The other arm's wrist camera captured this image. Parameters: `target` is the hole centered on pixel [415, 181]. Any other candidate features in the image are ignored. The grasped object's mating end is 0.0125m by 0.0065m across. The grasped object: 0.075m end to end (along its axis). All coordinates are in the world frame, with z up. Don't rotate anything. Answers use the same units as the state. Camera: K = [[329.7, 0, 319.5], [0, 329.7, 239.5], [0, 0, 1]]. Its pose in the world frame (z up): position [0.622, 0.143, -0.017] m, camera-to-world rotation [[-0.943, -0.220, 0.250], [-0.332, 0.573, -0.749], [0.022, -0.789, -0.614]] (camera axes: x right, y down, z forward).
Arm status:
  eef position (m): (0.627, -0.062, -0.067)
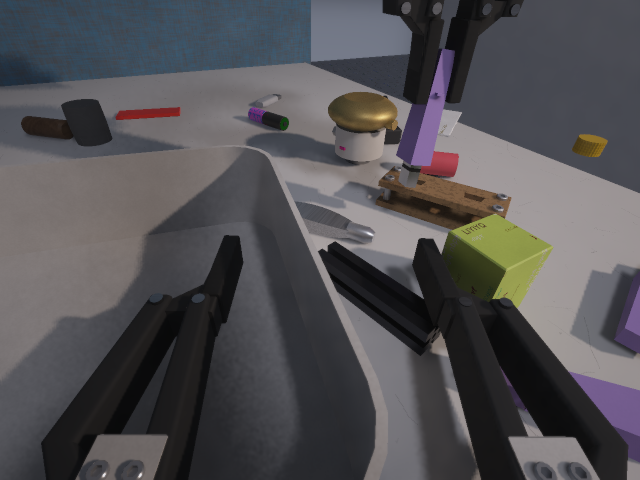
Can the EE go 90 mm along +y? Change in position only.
(0.000, 0.090, 0.000)
